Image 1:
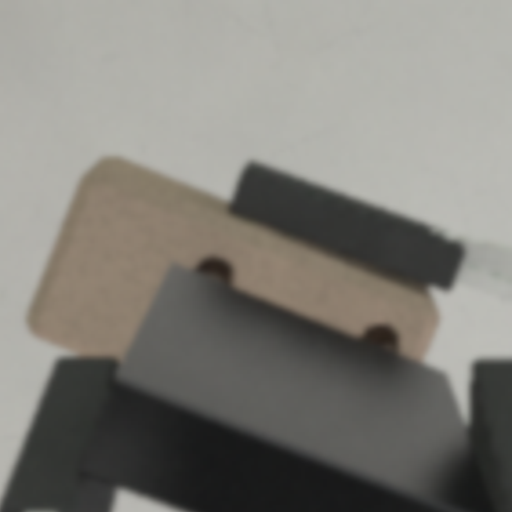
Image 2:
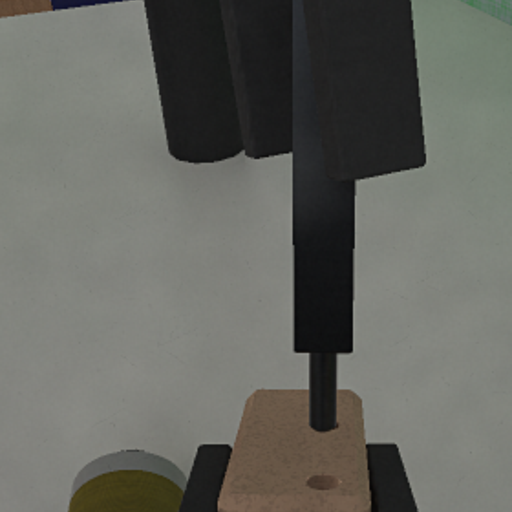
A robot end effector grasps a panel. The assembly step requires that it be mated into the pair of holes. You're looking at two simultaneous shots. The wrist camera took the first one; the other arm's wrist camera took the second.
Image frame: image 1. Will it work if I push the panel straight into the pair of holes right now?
Yes. It's lined up and straight, so push it straight in.
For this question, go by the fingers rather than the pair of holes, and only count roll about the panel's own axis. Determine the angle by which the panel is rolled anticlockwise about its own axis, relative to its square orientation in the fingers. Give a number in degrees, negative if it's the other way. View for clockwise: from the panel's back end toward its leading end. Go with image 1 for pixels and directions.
-22
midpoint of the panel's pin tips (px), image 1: (296, 325)
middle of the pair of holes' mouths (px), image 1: (297, 310)
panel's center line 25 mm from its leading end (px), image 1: (295, 368)
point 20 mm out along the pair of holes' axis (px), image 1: (297, 341)
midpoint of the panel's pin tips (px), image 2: (323, 401)
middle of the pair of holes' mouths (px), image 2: (323, 450)
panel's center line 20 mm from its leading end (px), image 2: (324, 299)
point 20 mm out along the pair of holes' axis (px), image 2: (324, 352)
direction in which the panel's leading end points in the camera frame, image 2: [0.00, 0.96, 0.27]
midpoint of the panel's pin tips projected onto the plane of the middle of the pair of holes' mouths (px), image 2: (323, 450)
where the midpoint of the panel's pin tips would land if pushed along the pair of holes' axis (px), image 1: (296, 310)
